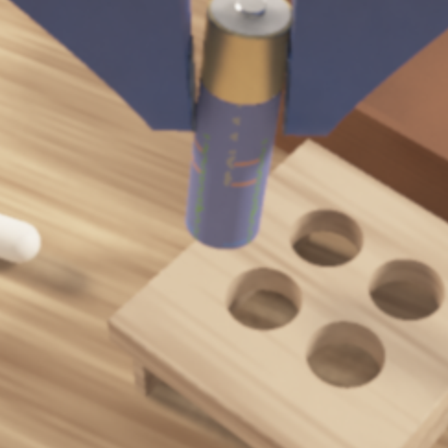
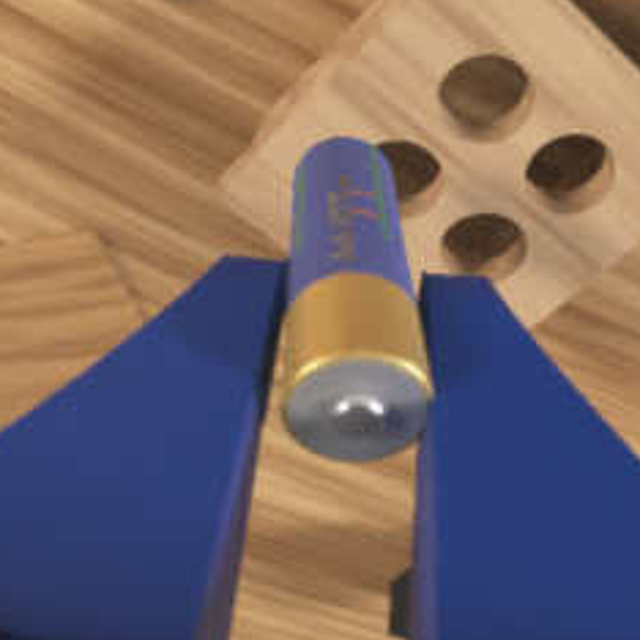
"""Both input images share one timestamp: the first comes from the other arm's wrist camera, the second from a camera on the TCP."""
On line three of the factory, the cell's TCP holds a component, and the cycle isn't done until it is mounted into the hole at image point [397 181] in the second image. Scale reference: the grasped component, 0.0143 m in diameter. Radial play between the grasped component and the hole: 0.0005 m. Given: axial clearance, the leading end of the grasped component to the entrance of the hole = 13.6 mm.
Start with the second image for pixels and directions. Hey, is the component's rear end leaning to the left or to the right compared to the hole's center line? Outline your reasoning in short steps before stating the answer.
Tip at (342, 180)
50 mm back along its center line: (357, 413)
If it were straight, that would be at (305, 441)
The difference has a component of 49.9 px to the right
At about 10.67 px/mm, that's 49.9 / 10.67 = 4.7 mm
Its rear end leans asin(4.7 / 50) = 5° that way, so its tip points to the left
So: Right

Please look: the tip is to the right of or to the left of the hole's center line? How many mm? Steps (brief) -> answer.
Tip at (342, 180), hole at (397, 181)
Gap along the axis ≈ 13.6 mm
Pushed straight in, it lands at (348, 137)
Its miss has a component of 51.9 px to the left
Scale that way ≈ 6.22 px/mm
Offset = 51.9 / 6.22 = 8.3 mm
So: Left, 8.3 mm

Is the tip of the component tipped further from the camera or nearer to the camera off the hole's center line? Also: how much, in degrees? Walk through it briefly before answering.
Tip at (342, 180)
50 mm back along its center line: (357, 413)
If it were straight, that would be at (305, 441)
The difference has a component of 28.8 px nearer to the camera
At about 6.96 px/mm, that's 28.8 / 6.96 = 4.1 mm
Its rear end leans asin(4.1 / 50) = 5° that way, so its tip points further from the camera
So: Further, 5°

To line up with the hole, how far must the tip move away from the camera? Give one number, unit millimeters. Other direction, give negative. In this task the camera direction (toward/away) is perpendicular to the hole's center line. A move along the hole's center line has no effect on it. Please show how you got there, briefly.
The second image: tip at (342, 180), hole at (397, 181)
The first image: tip at (222, 224), hole at (263, 298)
Let g be the gap along the axis, d the offset away from the second image's camera, and s the offset to the right in the second image
s ≈ -8.3 mm
In the second image it looks 0.0 mm out along the axis: 0.51 g + 0.86 d + 0.05 s = 0.0
In the first image it looks 13.9 mm out along the axis: 0.59 g - 0.81 d + 0.01 s = 13.9
Solving: g = 13.4 mm, d = -7.5 mm
So: +7.5
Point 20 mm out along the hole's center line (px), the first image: (266, 234)
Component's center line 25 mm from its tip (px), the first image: (235, 126)
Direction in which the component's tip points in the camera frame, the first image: [-0.11, 0.67, 0.74]
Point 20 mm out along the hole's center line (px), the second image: (395, 252)
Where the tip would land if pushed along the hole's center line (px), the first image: (222, 267)
